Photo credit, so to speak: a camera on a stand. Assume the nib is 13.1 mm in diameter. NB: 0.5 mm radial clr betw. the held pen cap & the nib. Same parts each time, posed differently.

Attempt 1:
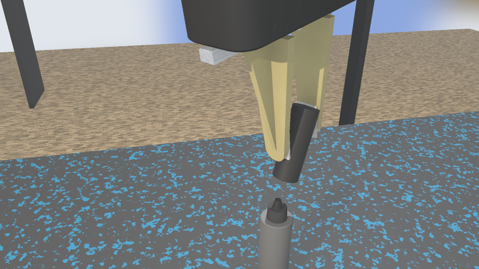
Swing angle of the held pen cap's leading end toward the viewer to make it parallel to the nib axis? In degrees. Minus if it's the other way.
-15
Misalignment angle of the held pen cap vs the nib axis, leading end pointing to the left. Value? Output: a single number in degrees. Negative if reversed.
12
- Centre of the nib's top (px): (278, 199)
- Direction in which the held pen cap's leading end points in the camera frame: [-0.24, 0.94, 0.25]

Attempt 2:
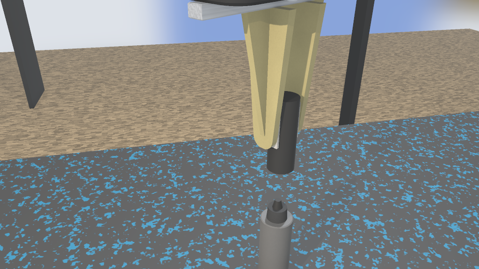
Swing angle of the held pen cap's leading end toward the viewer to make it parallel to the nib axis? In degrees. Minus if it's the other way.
0
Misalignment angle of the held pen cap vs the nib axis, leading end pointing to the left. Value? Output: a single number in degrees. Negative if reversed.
0
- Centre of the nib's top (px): (278, 199)
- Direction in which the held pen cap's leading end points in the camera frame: [-0.01, 0.89, 0.46]
